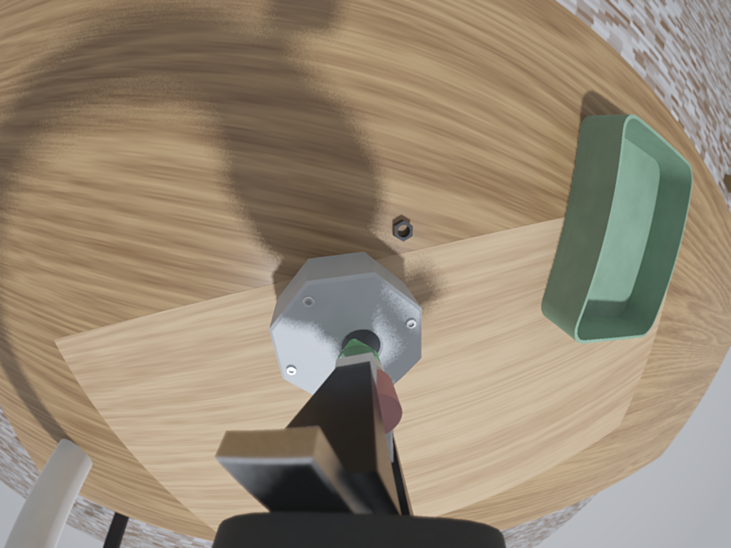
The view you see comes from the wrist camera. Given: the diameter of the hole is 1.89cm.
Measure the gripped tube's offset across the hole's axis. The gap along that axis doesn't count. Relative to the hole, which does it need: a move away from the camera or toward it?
away
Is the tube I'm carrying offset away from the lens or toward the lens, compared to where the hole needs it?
It's offset toward the lens.
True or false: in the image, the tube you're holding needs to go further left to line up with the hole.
False
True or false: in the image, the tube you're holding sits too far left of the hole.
True
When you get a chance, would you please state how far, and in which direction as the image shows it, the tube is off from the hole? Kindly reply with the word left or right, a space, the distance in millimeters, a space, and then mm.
left 3.1 mm
